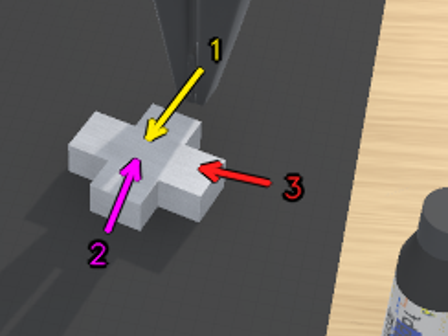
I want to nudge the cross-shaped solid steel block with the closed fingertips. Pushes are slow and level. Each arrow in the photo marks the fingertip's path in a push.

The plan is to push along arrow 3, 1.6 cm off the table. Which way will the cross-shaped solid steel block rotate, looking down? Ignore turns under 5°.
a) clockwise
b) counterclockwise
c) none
c

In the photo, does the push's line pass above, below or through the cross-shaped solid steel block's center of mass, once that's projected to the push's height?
Through it
